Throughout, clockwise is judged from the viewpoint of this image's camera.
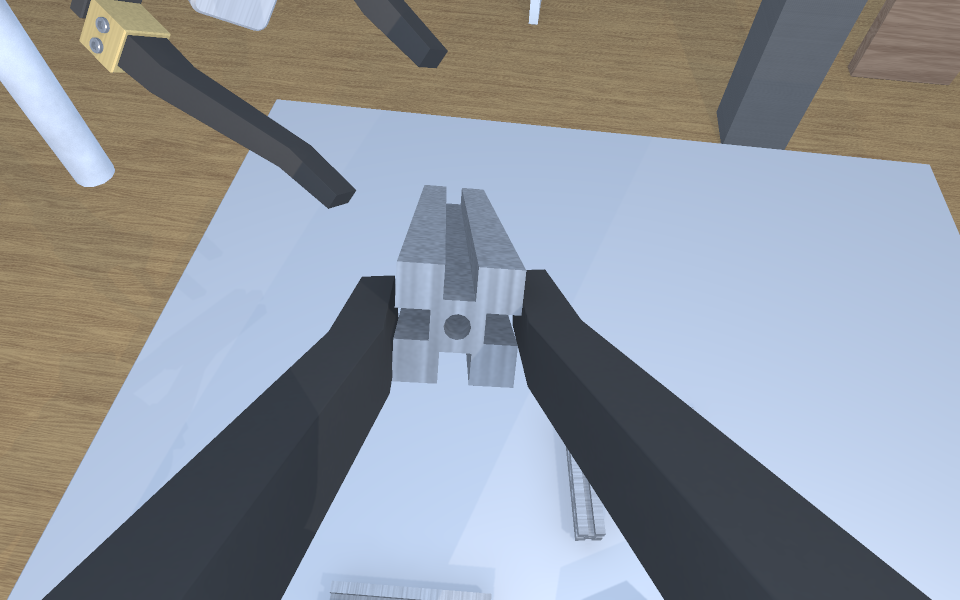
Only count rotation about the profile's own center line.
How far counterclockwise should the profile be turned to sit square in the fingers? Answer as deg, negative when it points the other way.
7
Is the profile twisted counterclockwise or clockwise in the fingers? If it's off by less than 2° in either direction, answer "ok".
Clockwise
